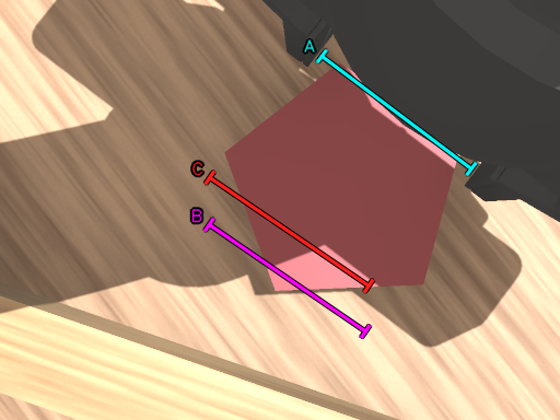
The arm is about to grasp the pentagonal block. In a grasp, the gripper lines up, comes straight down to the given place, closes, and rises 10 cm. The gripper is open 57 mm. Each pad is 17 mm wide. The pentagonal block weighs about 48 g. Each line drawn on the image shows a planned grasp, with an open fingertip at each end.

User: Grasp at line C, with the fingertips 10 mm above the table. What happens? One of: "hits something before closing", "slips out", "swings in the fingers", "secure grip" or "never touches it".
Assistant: hits something before closing
